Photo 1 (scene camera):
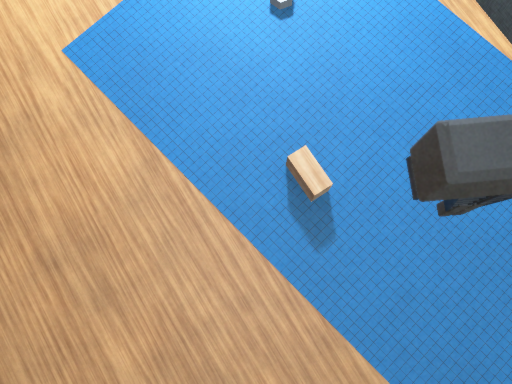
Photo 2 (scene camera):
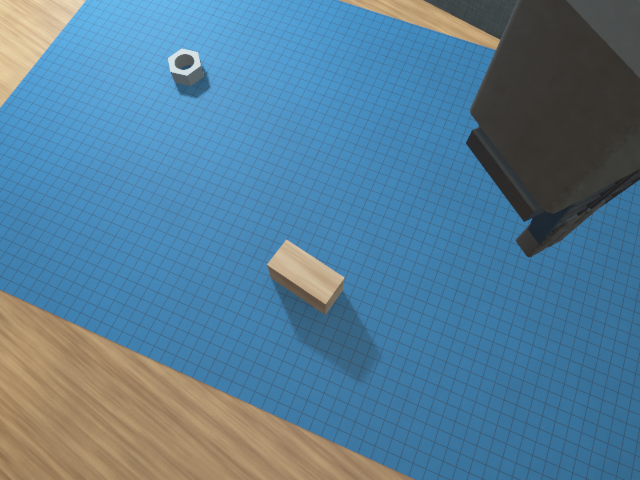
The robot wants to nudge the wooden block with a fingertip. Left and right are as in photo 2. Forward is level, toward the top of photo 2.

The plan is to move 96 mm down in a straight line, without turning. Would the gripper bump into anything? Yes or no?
No
